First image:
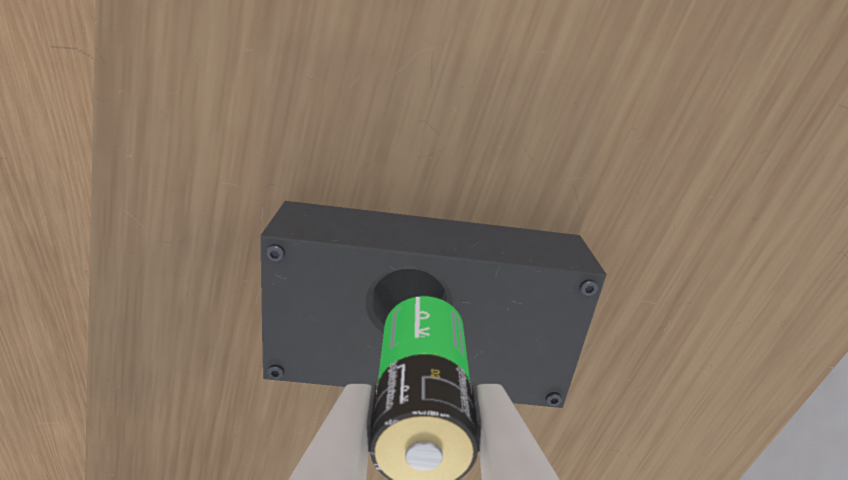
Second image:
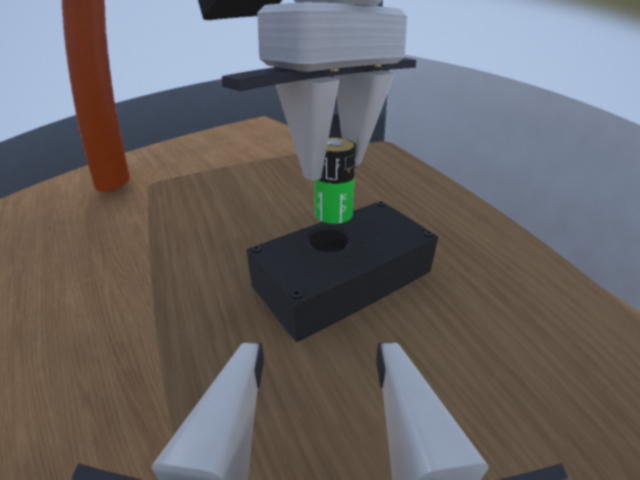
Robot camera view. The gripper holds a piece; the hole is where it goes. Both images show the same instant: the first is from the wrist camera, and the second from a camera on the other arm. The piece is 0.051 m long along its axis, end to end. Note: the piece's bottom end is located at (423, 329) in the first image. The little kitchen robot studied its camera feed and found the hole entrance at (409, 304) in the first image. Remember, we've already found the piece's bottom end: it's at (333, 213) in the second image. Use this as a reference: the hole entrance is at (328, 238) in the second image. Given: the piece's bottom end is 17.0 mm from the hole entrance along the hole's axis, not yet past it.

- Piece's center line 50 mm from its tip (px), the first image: (423, 453)
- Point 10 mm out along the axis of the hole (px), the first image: (408, 320)
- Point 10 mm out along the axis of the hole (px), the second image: (329, 226)
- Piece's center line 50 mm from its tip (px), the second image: (335, 144)
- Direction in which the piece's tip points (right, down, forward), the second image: [0.00, 0.82, 0.57]
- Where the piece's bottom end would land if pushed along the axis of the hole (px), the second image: (333, 234)
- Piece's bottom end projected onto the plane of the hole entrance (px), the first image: (423, 301)

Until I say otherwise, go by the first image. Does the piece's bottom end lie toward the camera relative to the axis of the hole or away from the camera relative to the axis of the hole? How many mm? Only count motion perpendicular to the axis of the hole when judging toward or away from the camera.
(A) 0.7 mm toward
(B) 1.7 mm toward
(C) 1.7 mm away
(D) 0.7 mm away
B

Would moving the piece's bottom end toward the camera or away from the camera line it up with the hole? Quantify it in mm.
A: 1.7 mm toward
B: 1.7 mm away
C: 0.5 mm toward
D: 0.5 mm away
B

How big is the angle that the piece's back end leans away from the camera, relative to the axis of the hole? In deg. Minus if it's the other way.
0.0
